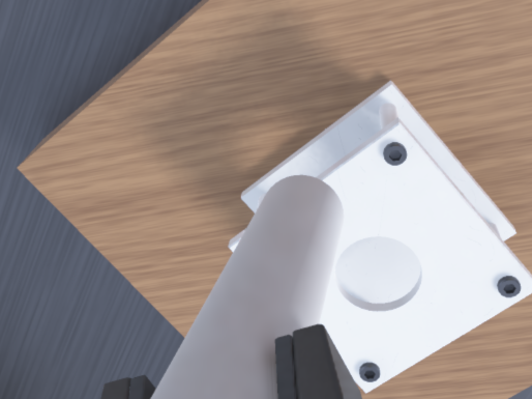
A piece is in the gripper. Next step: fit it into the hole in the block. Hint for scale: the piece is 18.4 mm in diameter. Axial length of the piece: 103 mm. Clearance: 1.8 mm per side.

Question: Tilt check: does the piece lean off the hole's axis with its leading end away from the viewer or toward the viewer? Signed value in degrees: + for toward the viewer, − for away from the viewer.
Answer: -8
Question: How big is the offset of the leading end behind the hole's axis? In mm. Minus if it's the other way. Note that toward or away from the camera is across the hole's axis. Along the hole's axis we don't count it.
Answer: -27.8
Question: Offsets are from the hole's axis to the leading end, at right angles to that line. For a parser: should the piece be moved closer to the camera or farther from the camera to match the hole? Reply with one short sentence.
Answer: It should be moved farther from the camera.
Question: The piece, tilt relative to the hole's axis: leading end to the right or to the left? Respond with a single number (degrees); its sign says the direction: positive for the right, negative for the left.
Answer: 5
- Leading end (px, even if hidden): (302, 212)
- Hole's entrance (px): (378, 274)
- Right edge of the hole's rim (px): (422, 275)
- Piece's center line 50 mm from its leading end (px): (263, 312)
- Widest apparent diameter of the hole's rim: 88 px
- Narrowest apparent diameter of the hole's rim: 75 px
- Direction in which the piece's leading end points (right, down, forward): [0.21, -0.23, 0.95]
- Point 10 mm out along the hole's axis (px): (380, 296)
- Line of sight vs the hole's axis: 31°
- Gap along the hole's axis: 20.4 mm
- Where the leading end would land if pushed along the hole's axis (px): (306, 175)
